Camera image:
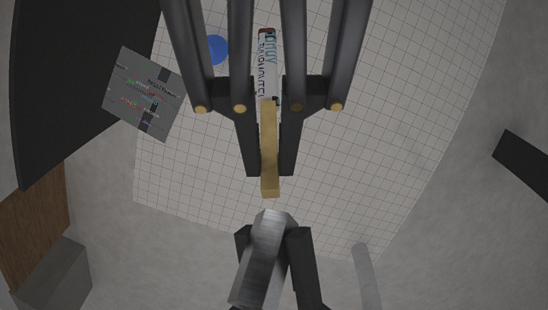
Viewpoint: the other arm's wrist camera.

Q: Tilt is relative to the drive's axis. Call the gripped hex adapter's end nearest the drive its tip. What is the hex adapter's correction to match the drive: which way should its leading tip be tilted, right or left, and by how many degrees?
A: Left, 16 degrees
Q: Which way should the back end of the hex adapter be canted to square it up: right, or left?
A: It should be canted right.
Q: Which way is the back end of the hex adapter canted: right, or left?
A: It's canted left.
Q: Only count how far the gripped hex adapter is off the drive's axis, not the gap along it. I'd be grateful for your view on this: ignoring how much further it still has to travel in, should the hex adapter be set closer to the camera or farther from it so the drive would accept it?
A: farther
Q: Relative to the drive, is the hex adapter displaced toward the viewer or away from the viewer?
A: Toward the viewer
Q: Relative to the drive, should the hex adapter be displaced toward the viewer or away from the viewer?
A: Away from the viewer
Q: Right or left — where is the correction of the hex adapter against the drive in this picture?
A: Left
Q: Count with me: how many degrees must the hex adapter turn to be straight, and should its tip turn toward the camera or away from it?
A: 6 degrees, toward the camera.
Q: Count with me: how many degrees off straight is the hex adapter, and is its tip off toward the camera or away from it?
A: 6 degrees, away from the camera.
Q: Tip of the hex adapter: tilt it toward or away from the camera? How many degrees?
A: Toward, 6°
